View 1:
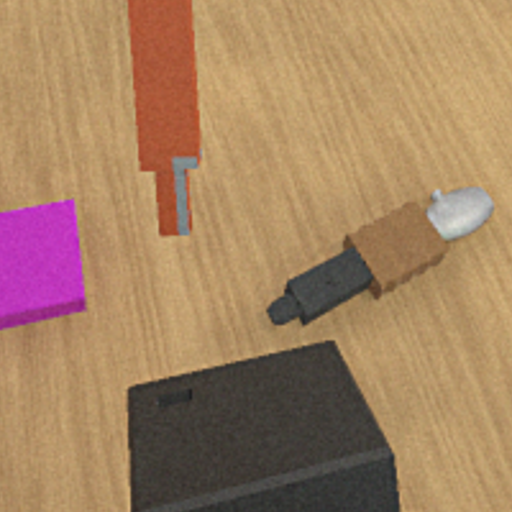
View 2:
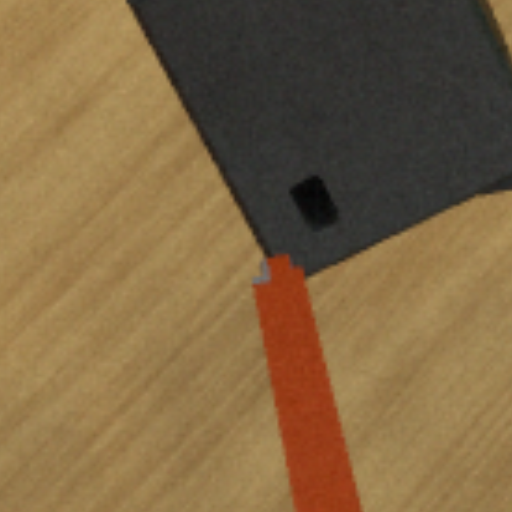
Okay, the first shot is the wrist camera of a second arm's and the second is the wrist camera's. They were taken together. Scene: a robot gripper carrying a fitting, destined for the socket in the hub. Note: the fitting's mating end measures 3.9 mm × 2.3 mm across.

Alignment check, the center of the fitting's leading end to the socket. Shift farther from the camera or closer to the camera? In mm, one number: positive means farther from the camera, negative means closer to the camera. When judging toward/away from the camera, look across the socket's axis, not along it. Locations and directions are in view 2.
1

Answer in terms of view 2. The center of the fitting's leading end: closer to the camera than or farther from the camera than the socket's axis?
closer

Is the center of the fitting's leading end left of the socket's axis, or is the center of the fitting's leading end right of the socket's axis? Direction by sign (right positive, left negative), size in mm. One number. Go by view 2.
-3

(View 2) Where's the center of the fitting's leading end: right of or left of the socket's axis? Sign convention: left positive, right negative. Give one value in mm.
3

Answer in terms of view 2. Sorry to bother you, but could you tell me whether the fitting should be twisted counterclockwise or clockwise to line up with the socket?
Counterclockwise

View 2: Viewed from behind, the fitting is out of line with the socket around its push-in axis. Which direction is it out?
Clockwise

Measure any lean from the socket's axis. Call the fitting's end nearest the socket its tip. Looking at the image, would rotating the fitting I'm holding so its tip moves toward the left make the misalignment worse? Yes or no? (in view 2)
Yes

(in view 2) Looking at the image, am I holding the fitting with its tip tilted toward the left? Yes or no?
Yes

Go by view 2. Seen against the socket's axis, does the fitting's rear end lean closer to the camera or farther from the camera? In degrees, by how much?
closer, 3°

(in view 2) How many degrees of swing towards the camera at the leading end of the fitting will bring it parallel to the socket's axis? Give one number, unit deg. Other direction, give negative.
3
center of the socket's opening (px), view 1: (174, 398)
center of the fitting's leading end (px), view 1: (176, 232)
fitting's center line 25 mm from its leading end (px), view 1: (162, 32)
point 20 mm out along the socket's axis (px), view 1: (155, 236)
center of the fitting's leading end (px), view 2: (279, 281)
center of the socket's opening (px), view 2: (314, 203)
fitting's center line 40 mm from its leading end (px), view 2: (325, 491)
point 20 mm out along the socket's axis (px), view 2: (330, 297)
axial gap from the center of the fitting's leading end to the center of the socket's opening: 19 mm
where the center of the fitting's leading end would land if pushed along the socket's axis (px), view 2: (268, 192)
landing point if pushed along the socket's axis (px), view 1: (193, 380)
